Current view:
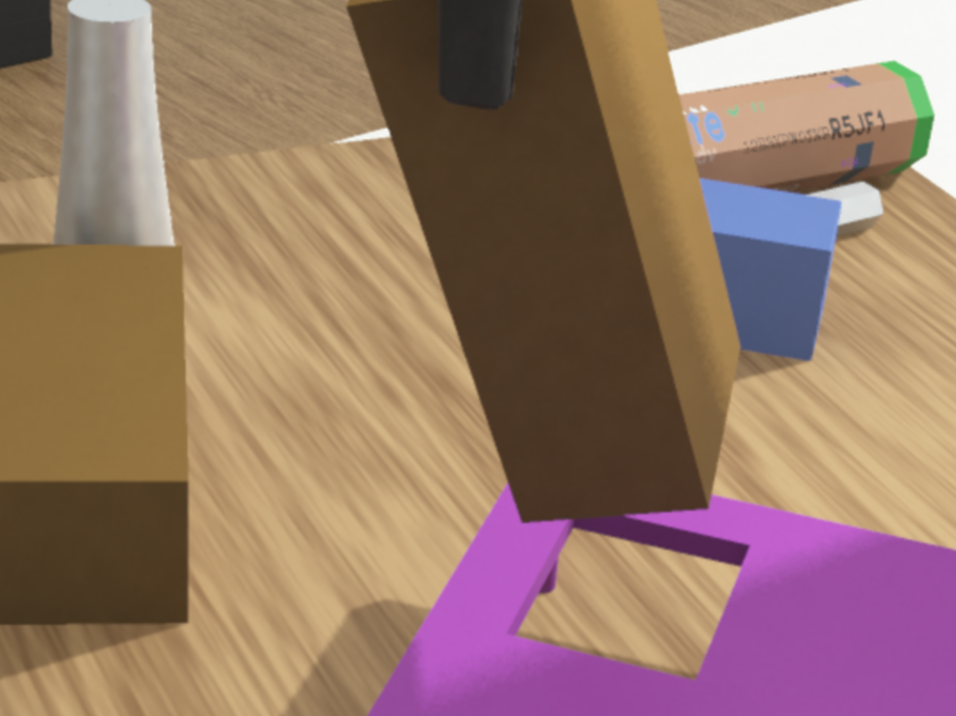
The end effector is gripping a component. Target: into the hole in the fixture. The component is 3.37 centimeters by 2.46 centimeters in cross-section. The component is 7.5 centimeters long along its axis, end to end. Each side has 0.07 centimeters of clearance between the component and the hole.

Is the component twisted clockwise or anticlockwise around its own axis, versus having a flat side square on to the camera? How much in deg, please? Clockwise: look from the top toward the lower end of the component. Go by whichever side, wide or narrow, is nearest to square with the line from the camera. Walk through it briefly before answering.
Across its lower end, its midline runs from (545, 440) to (725, 424)
Square to the camera, that would run from (544, 458) to (724, 406)
So it's rolled about 19° clockwise
Answer: 19° clockwise

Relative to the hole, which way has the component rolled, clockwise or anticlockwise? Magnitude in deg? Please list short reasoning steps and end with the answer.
Across its lower end, its midline runs from (545, 440) to (725, 424)
Matched to the hole, that would run from (546, 435) to (723, 429)
So it's rolled about 5° anticlockwise
Answer: 5° anticlockwise

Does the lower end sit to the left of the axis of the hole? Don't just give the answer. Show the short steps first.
Lower end at (633, 432), hole at (632, 587)
Gap along the axis ≈ 24.9 mm
Pushed straight in, it lands at (613, 587)
Its miss has a component of 18.7 px to the left
Scale that way ≈ 7.25 px/mm
Offset = 18.7 / 7.25 = 2.6 mm
Answer: Yes

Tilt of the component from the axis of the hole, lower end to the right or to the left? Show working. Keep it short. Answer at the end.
Lower end at (633, 432)
50 mm back along its center line: (539, 106)
If it were straight, that would be at (681, 73)
The difference has a component of 134.6 px to the left
At about 8.4 px/mm, that's 134.6 / 8.4 = 16.0 mm
Its top leans asin(16.0 / 50) = 19° that way, so its lower end points to the right
Answer: Right

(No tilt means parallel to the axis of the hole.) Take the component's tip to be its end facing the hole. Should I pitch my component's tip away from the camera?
No.

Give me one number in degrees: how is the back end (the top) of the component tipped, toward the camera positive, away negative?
+9°
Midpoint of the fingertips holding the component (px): (513, 36)
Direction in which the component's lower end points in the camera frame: [0.28, 0.74, 0.62]
